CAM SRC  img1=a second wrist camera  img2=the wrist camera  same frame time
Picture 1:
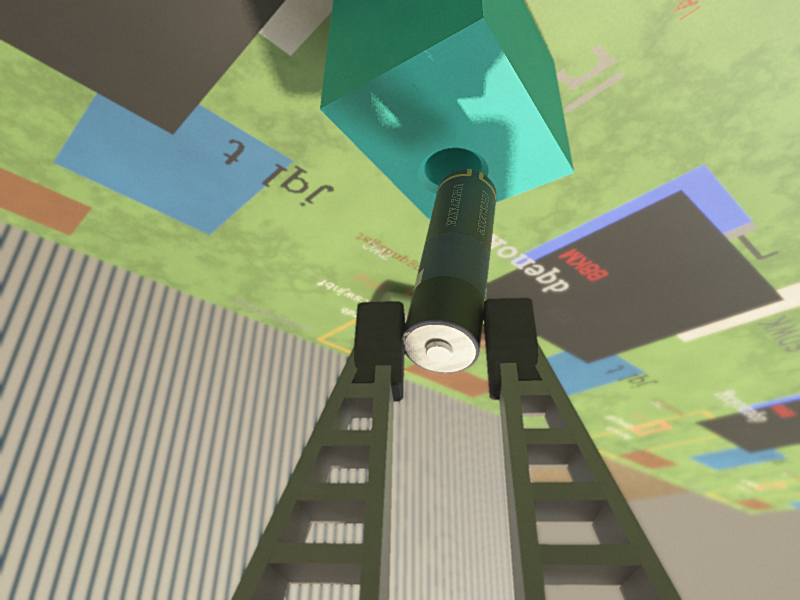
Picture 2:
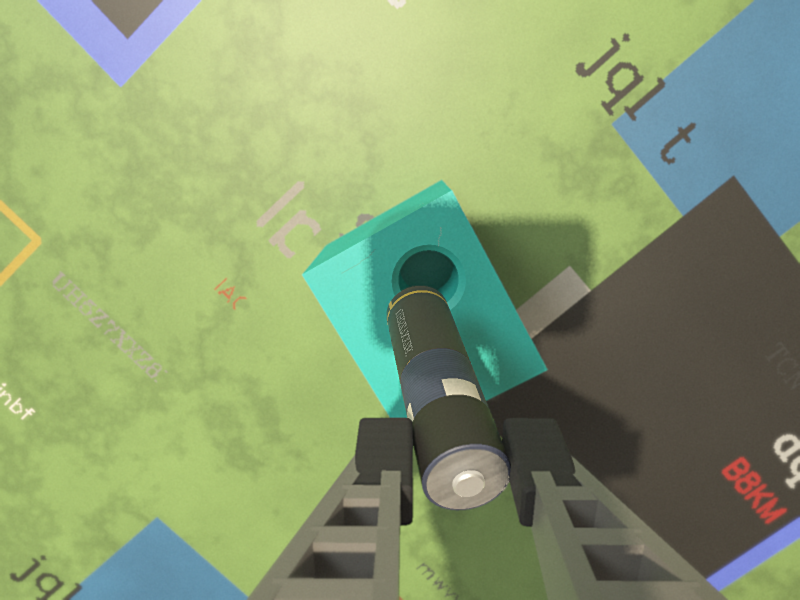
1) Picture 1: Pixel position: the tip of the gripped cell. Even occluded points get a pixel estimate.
(466, 194)
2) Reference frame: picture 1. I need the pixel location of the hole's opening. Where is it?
(453, 173)
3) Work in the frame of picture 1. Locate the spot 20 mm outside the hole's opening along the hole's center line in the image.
(455, 235)
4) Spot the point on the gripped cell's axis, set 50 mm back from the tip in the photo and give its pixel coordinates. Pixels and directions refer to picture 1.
(439, 349)
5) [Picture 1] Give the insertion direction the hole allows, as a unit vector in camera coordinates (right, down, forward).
[0.02, -0.86, 0.51]
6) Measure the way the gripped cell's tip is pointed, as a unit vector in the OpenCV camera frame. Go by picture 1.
[0.18, -0.69, 0.70]
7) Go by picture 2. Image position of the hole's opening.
(428, 281)
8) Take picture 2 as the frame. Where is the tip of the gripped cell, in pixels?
(417, 312)
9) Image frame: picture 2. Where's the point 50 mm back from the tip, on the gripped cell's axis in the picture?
(467, 480)
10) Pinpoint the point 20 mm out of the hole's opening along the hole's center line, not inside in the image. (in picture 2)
(432, 302)
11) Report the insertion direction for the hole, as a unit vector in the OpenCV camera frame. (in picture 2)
[0.01, -0.26, 0.97]
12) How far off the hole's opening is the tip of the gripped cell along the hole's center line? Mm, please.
11.2 mm
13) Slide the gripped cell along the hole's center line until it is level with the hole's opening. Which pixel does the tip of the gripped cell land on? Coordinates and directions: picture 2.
(416, 299)
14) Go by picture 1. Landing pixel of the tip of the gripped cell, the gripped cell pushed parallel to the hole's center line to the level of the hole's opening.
(464, 159)
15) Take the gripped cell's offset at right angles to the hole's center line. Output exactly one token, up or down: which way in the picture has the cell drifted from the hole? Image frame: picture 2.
down
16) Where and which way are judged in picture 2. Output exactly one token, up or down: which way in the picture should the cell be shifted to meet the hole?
up
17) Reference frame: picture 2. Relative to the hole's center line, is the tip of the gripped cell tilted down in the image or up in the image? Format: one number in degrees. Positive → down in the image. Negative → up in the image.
-15.5
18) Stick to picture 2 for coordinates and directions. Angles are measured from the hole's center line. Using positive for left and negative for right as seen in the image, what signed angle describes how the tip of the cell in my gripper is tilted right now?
8.2°
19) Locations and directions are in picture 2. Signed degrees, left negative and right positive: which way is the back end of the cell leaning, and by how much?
+8.2°
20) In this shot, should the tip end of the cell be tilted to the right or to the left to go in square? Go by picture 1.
It should be tilted to the left.
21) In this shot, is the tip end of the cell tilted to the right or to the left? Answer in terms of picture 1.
It's tilted to the right.
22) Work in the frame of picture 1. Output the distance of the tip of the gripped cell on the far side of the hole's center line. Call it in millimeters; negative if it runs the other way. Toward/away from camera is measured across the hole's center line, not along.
-4.5
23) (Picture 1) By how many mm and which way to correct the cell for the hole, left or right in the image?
3.1 mm left
